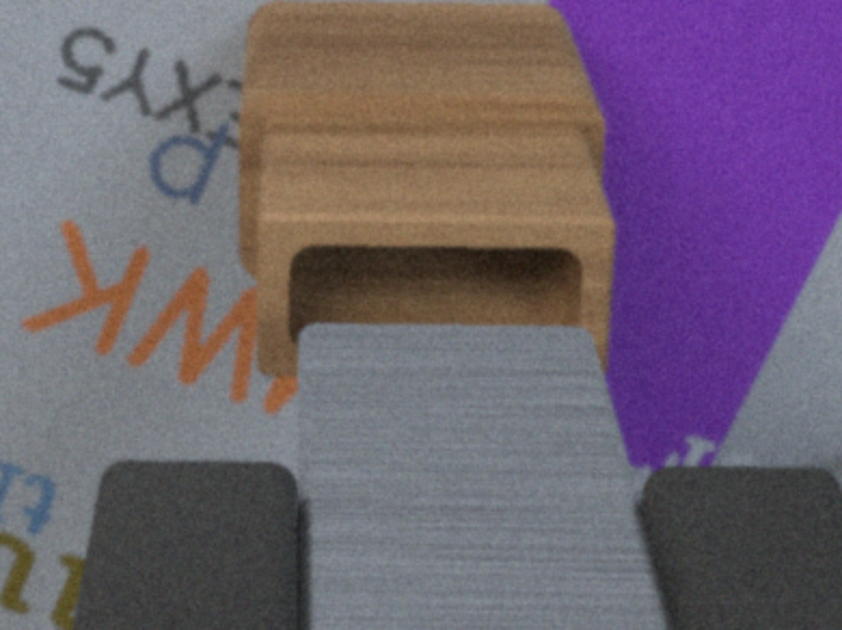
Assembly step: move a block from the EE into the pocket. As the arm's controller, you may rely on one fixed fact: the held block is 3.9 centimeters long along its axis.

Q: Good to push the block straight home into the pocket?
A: Yes. It's lined up and straight, so push it straight in.
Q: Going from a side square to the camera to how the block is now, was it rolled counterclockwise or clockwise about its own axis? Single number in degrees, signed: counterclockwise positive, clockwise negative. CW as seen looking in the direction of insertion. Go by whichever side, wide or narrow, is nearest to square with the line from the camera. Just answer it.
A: -9
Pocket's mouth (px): [434, 300]
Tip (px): [444, 372]
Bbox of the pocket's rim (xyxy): [287, 244, 584, 355]
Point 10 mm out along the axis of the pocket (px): [445, 377]
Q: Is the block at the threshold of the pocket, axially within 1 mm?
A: No
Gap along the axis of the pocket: 9.7 mm
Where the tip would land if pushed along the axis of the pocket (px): [434, 298]
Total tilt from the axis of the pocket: 0°
